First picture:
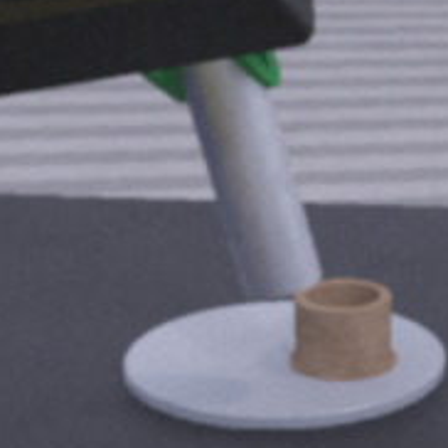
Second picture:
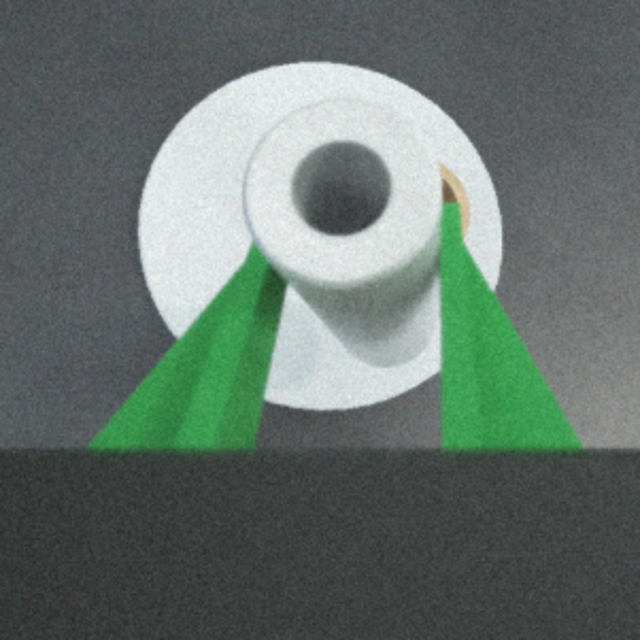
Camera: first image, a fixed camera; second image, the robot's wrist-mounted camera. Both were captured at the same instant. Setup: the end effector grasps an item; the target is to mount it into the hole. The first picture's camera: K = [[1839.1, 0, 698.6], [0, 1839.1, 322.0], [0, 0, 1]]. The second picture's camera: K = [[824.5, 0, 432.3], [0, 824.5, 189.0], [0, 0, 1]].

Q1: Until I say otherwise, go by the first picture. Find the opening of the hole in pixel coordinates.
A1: x=342, y=295
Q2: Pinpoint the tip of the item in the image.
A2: x=283, y=283
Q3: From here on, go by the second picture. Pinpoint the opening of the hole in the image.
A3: x=414, y=208
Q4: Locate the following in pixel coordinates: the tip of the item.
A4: x=386, y=315
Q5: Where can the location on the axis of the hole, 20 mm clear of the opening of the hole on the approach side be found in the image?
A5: x=432, y=180
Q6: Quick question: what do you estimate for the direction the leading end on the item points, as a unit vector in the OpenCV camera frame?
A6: [0.00, 0.30, 0.95]
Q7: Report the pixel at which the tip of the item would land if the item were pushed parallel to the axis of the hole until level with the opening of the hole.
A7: x=375, y=327
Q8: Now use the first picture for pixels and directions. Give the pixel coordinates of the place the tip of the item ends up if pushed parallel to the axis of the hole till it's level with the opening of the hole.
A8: x=284, y=326
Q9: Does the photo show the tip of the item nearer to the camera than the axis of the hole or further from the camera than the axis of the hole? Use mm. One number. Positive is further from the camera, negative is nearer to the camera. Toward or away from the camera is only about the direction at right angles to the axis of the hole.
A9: -28.0
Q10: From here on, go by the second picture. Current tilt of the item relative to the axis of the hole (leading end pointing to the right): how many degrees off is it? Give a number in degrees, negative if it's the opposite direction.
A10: 13.5
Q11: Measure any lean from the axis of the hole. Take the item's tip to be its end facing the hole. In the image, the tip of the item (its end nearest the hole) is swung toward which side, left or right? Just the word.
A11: right
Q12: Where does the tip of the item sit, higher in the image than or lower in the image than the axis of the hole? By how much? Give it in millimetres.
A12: lower, 32.0 mm
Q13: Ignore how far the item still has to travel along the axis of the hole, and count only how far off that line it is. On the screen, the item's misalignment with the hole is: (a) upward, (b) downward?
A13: (b) downward
